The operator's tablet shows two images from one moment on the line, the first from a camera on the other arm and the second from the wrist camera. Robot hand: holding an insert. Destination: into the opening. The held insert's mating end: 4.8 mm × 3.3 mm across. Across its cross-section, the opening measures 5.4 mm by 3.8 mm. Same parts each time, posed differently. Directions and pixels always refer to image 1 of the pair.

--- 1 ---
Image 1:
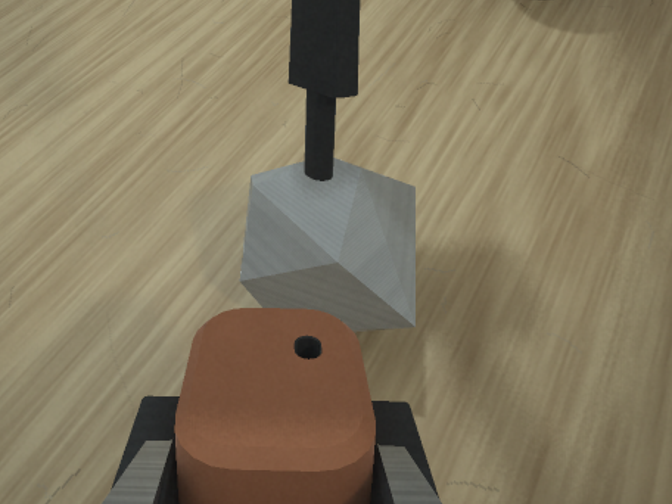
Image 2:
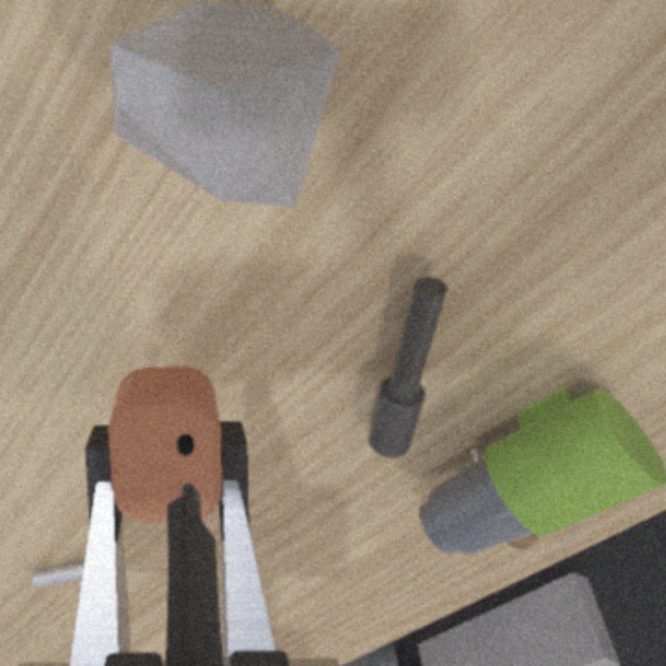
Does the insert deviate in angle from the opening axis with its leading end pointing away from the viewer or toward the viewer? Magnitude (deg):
0 degrees

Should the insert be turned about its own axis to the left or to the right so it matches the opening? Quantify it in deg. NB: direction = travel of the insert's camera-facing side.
32 degrees left

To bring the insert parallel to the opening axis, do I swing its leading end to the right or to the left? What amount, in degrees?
0 degrees

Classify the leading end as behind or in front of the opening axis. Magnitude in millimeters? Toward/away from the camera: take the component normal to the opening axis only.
1.5 mm behind
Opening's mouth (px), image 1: [307, 347]

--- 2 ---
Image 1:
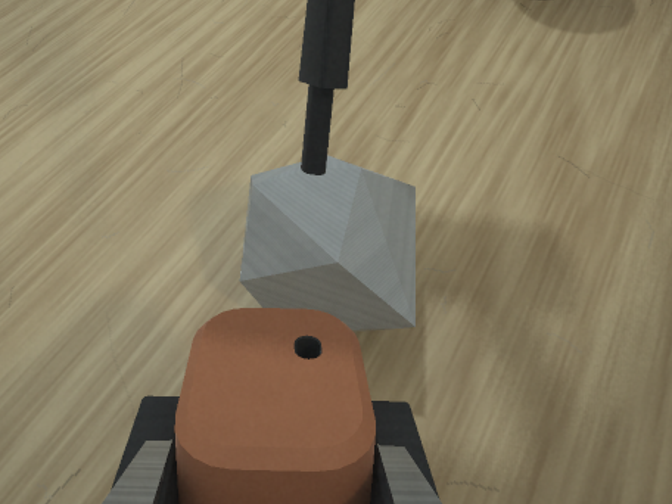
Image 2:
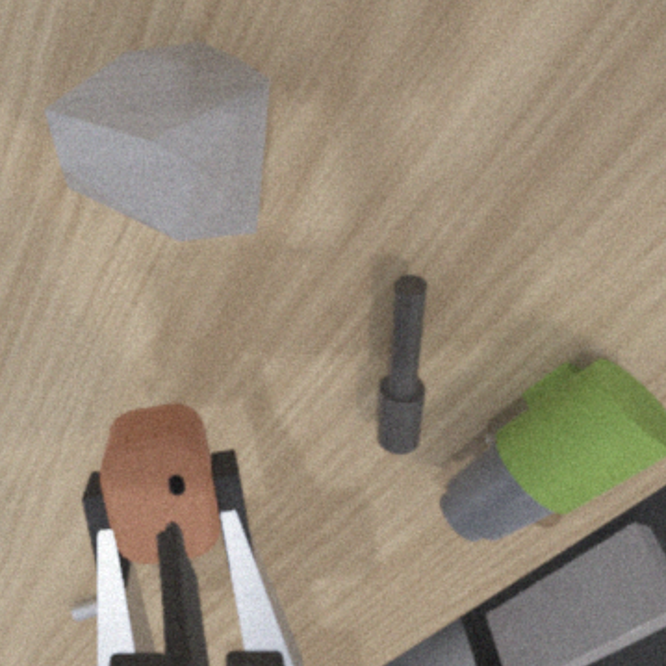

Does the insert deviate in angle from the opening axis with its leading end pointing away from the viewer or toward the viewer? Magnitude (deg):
8 degrees toward

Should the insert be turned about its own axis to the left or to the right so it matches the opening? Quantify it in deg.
13 degrees left

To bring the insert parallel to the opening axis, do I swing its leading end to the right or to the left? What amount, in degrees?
4 degrees right

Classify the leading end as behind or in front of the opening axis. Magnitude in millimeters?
3.3 mm behind
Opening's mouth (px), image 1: [307, 347]

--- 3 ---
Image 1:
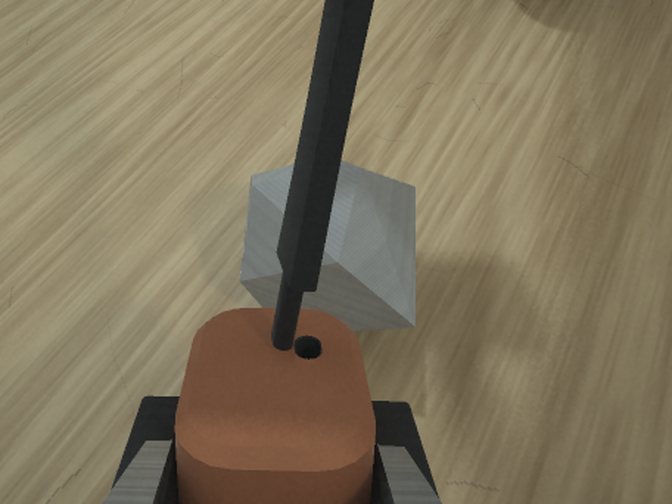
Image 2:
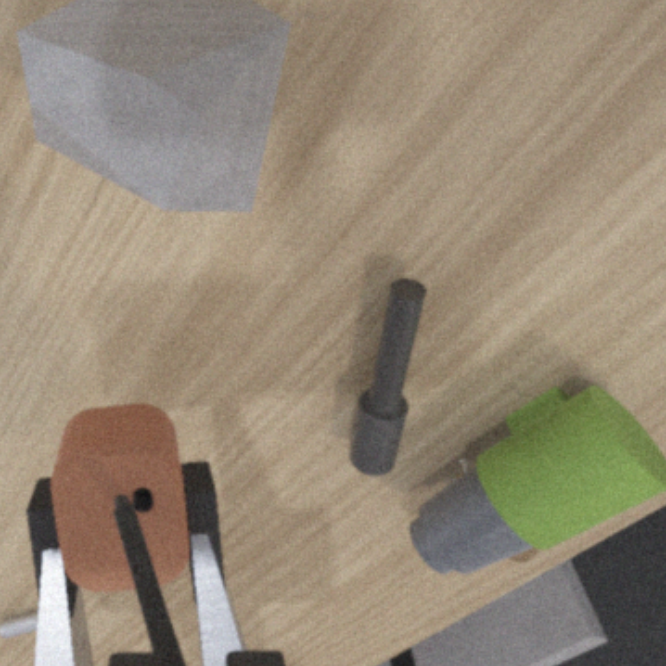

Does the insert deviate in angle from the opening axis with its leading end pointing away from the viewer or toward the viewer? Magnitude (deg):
1 degree toward

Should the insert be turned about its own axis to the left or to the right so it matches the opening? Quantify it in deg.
10 degrees left

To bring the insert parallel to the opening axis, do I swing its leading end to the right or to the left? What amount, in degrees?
9 degrees right
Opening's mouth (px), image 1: [307, 347]

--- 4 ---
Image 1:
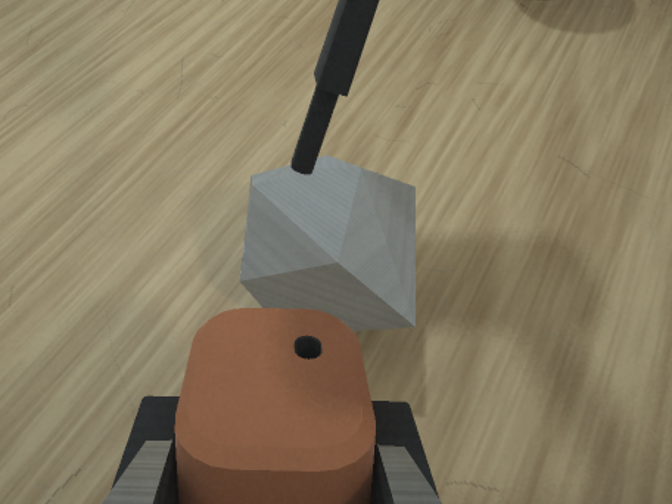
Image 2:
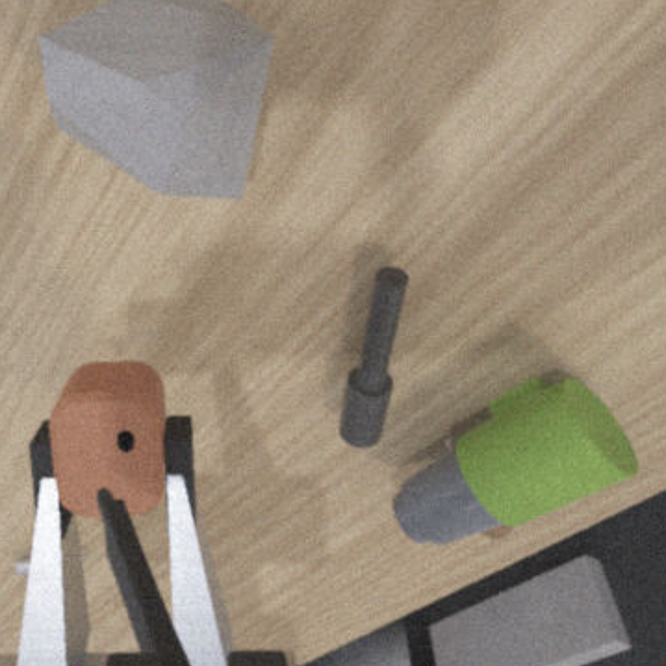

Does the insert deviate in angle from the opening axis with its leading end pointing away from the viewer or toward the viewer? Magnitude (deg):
2 degrees toward

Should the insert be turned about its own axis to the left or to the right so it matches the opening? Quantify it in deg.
1 degree right

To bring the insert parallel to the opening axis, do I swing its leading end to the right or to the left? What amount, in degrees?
16 degrees right

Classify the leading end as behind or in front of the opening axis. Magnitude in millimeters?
0.8 mm behind
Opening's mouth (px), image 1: [307, 347]

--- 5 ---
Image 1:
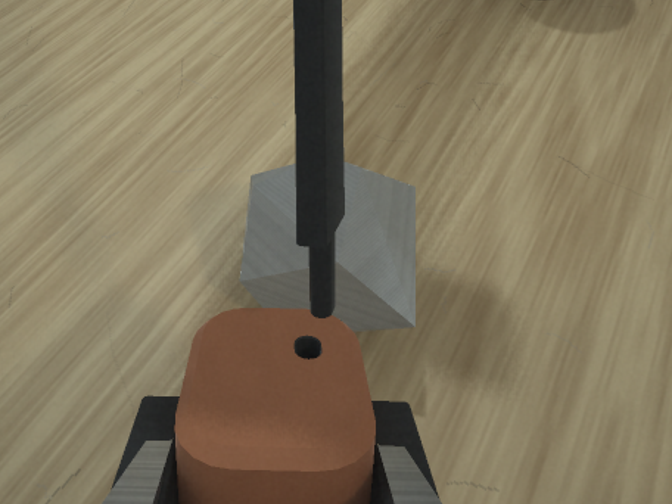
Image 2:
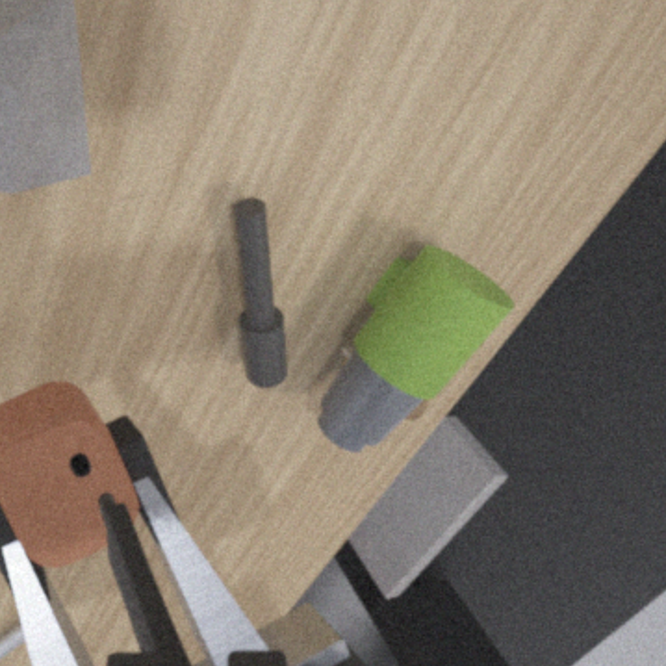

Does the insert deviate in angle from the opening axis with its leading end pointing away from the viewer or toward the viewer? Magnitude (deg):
0 degrees

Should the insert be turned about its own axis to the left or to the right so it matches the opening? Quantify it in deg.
19 degrees right

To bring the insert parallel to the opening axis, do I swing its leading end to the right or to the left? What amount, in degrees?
3 degrees left

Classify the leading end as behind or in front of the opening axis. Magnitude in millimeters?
5.2 mm in front
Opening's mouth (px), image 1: [307, 347]
